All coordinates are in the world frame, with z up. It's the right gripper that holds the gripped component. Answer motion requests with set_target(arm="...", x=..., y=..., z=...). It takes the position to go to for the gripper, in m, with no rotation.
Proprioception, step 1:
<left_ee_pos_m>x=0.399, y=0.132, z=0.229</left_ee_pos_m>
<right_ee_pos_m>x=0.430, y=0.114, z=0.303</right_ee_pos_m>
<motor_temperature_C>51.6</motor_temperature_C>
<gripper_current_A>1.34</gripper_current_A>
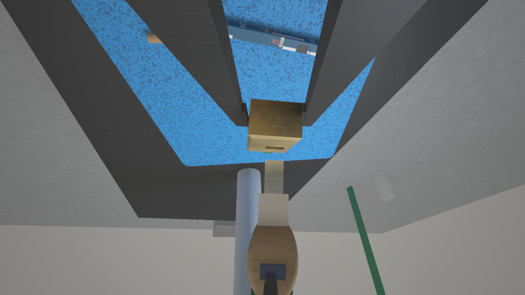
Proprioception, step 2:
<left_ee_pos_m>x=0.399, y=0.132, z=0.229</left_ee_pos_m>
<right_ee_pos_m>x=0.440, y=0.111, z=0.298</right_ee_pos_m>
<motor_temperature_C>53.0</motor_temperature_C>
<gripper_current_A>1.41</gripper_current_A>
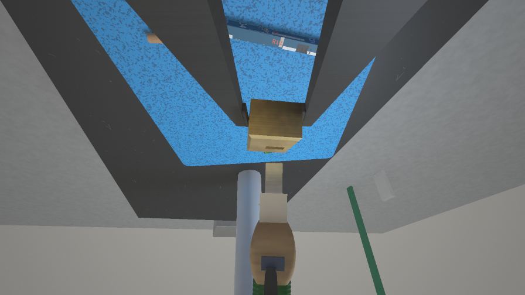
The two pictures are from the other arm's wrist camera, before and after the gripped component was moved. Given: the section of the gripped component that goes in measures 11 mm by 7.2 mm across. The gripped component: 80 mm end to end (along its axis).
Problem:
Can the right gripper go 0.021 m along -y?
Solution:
set_target(arm="right", x=0.440, y=0.090, z=0.298)
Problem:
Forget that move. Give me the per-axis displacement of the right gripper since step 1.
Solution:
x=0.010, y=-0.003, z=-0.005
